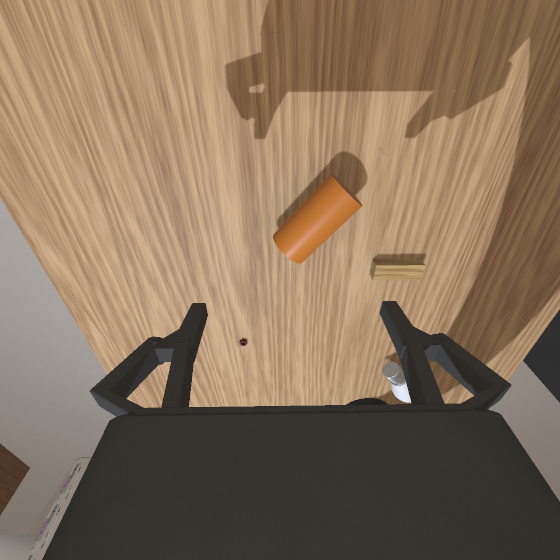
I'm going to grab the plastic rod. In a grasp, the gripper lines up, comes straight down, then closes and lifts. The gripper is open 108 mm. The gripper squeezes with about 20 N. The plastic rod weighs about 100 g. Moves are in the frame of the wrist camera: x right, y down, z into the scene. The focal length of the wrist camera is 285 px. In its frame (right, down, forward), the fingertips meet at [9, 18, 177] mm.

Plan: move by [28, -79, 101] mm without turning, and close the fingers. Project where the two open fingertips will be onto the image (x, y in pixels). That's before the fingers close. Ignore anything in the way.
[262, 217] and [373, 216]

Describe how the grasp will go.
It's held firmly, and lifts cleanly.

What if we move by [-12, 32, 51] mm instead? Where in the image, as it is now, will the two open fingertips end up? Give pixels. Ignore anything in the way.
[208, 342] and [343, 340]

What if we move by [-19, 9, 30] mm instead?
[191, 317] and [340, 315]

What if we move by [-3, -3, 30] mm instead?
[214, 300] and [363, 299]

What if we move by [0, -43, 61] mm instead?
[225, 249] and [355, 248]

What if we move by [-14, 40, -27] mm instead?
[167, 390] and [373, 388]

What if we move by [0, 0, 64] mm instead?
[226, 301] and [354, 300]

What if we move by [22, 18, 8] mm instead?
[243, 335] and [410, 333]

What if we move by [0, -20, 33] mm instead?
[218, 278] and [365, 276]
